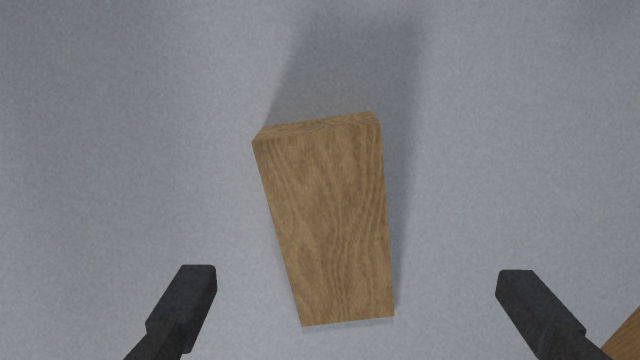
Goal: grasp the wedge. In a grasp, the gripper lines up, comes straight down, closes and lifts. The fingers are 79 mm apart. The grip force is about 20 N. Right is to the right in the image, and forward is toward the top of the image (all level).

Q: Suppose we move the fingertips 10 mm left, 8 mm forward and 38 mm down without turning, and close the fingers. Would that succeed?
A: Yes.

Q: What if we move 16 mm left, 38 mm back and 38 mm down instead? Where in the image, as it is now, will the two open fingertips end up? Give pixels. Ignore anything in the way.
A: [209, 306] and [403, 310]
